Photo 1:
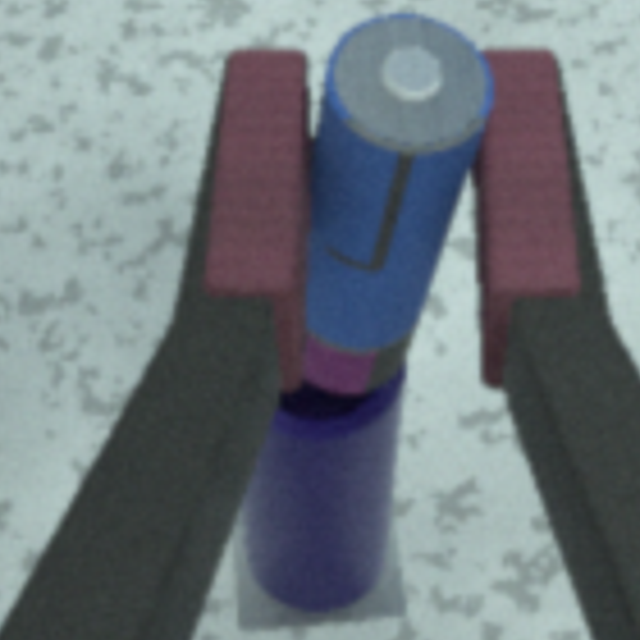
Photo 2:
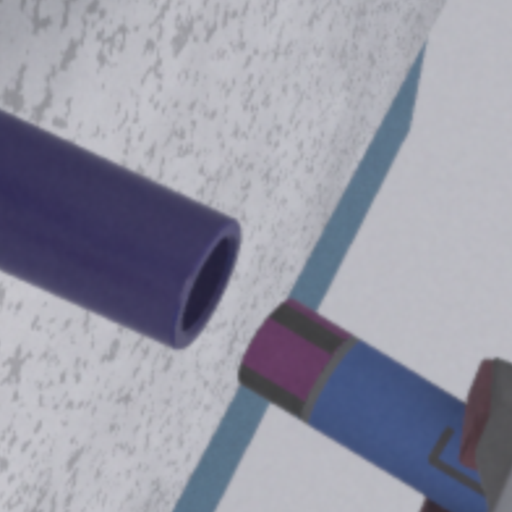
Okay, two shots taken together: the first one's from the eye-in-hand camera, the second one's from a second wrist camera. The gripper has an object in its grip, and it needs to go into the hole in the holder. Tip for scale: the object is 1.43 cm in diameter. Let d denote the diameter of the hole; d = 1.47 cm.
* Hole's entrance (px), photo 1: x=319, y=362
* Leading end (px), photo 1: x=346, y=335
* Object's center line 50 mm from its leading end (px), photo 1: x=410, y=78
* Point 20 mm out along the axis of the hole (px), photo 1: x=320, y=267
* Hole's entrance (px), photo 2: x=209, y=286
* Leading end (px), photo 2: x=265, y=339
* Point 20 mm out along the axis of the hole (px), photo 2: x=338, y=345
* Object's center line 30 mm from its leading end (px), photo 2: x=445, y=449
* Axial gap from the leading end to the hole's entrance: 10.5 mm
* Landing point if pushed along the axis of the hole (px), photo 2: x=195, y=308
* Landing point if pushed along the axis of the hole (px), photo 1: x=344, y=382
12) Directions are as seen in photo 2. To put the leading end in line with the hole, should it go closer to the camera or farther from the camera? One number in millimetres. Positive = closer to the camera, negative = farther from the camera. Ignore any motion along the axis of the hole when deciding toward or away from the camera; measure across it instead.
-1.6
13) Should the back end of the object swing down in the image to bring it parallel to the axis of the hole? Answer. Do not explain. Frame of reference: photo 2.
No
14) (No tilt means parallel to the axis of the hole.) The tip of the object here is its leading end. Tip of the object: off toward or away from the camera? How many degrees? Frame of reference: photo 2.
Away, 4.3°
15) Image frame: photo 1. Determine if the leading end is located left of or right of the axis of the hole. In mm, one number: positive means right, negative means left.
3.0
